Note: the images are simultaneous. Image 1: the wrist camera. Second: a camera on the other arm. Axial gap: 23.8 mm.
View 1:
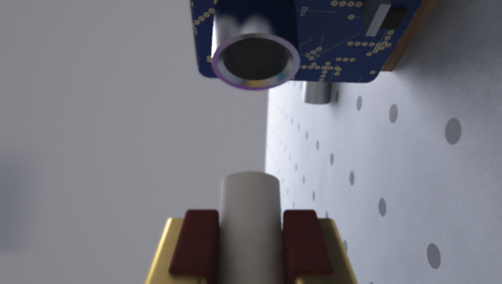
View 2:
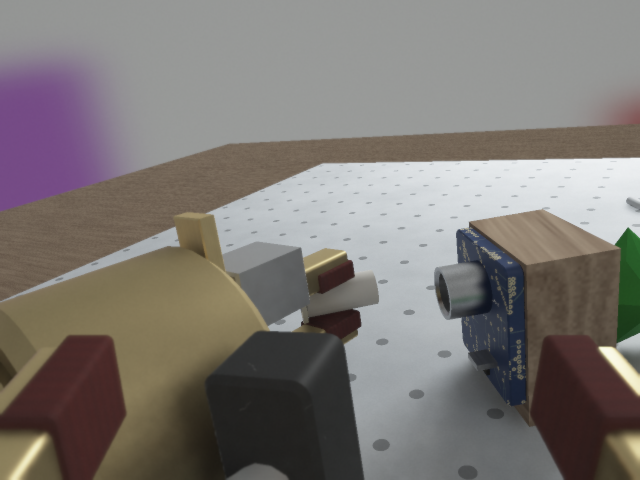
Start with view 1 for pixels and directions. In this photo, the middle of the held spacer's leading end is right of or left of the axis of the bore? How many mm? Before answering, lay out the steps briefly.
Leading end at (250, 183), bore at (255, 64)
Gap along the axis ≈ 23.8 mm
Pushed straight in, it lands at (250, 102)
Its miss has a component of 5.4 px left
Scale that way ≈ 3.89 px/mm
Offset = 5.4 / 3.89 = 1.4 mm
Answer: 1.4 mm left

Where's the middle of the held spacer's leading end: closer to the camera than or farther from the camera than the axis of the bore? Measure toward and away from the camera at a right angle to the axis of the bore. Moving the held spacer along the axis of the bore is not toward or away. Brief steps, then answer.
View 1: leading end at (250, 183), bore at (255, 64)
View 2: leading end at (374, 286), bore at (442, 293)
Let g be the gap along the axis, d the offset away from view 1's camera, and s the offset to the right in view 1
s ≈ -1.4 mm
In view 1 it looks 28.7 mm out along the axis: 0.78 g + 0.63 d + 0.01 s = 28.7
In view 2 it looks 26.6 mm out along the axis: 0.97 g + 0.23 d + 0.1 s = 26.6
Solving: g = 23.7 mm, d = 16.2 mm
Answer: Farther

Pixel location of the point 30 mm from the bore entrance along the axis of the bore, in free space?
(256, 184)

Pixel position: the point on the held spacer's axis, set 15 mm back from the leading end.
(250, 245)

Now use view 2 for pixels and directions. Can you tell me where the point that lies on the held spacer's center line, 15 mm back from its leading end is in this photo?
(339, 293)

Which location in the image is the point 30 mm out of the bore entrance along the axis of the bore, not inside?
(366, 306)

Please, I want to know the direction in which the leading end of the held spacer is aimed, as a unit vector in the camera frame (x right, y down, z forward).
[0.98, -0.18, 0.10]

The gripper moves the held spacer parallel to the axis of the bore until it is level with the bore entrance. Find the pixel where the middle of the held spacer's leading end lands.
(429, 276)

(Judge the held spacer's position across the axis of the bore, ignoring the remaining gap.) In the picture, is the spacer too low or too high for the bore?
It's too high in the picture.

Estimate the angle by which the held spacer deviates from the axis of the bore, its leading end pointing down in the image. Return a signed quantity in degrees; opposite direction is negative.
-1
